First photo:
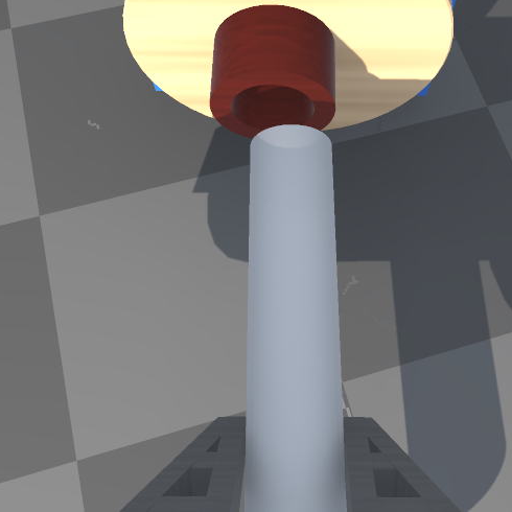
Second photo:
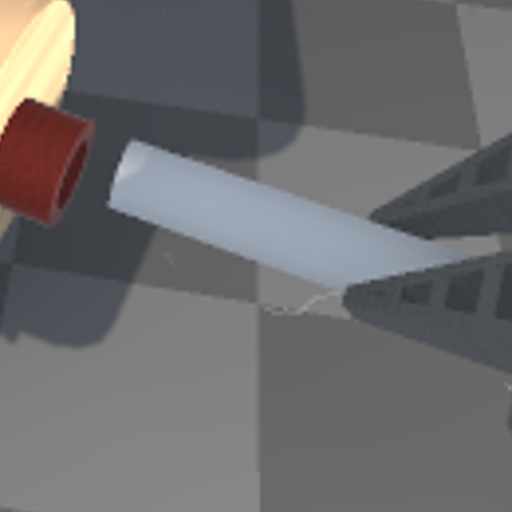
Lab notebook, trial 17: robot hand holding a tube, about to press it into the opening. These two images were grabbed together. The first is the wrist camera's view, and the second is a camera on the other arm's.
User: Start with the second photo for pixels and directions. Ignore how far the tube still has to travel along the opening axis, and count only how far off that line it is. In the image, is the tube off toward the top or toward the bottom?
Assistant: Top

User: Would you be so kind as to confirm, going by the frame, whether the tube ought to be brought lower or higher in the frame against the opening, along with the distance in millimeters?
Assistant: Lower, 3.6 mm

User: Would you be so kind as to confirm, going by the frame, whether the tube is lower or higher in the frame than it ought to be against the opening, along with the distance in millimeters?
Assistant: Higher, 3.6 mm

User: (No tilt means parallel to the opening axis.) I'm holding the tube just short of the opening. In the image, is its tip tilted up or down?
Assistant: Down

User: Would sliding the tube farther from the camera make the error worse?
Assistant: Yes

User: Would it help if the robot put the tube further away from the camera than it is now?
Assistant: No

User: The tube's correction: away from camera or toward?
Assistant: Toward the camera.
